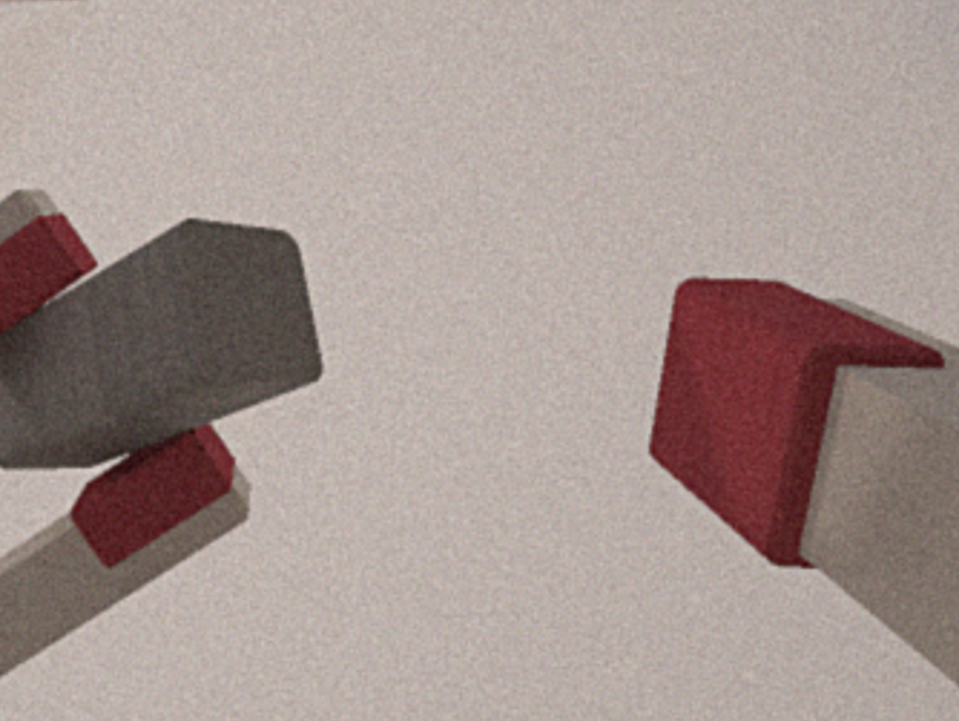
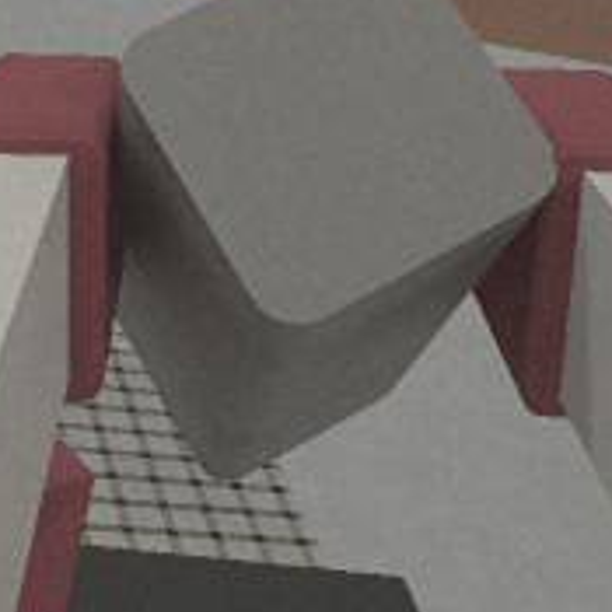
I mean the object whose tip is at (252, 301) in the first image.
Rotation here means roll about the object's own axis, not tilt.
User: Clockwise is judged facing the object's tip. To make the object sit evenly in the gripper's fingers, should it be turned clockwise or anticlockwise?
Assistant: Anticlockwise
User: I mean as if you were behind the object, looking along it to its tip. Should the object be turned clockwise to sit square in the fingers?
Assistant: Yes
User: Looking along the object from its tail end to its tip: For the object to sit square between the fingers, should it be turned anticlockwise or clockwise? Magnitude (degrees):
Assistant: 31° clockwise
